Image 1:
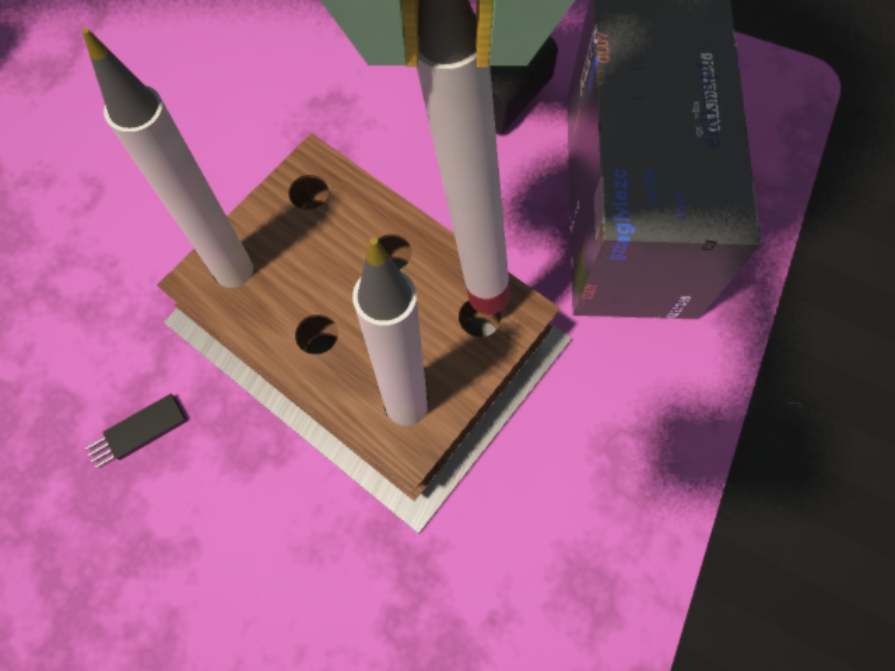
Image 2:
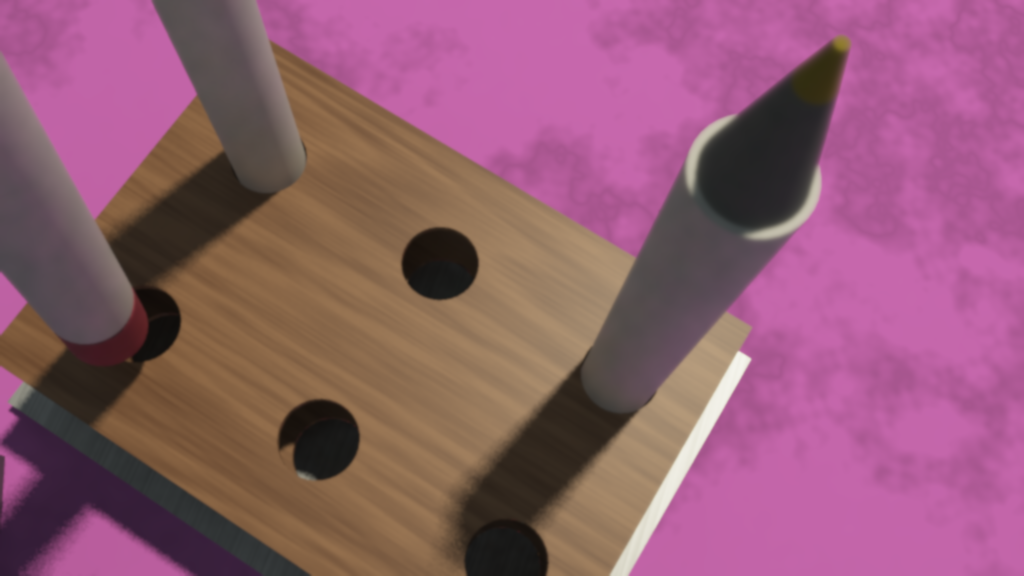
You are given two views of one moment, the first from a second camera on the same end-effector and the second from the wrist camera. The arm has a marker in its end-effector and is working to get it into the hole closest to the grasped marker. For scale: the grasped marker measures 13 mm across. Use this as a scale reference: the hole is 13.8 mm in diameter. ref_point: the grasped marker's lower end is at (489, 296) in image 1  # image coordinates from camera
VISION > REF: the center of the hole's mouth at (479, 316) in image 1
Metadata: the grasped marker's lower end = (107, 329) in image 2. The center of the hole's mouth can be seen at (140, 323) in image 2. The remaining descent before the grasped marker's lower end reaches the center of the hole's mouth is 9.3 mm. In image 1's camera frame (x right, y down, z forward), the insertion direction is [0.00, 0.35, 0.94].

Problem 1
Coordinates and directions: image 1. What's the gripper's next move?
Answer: Tilt the marker's tail end 6° right, pivoting on its lower end. Shift the marker 2.3 mm left and 3.6 mm to the near side. Then guide it straight in.

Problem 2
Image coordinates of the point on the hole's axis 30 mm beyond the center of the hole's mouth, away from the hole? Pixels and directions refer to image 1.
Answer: (483, 277)

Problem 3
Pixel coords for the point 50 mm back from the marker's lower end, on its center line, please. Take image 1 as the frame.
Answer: (477, 219)

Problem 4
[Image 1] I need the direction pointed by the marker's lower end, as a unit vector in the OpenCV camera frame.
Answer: [0.11, 0.33, 0.94]

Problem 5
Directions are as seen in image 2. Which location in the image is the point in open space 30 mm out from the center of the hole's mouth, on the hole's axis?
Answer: (81, 267)

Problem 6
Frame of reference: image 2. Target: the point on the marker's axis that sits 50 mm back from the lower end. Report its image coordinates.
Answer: (21, 206)

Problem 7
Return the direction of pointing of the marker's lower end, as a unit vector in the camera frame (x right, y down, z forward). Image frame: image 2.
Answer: [-0.15, 0.32, 0.94]

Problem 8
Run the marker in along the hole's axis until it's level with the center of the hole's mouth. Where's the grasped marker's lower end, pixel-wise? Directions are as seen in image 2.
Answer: (124, 343)

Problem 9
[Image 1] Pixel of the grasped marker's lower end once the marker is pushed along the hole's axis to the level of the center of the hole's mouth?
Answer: (488, 307)

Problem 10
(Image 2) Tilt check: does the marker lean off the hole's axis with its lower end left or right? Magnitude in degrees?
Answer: left, 6°

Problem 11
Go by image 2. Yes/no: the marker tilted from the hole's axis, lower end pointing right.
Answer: no
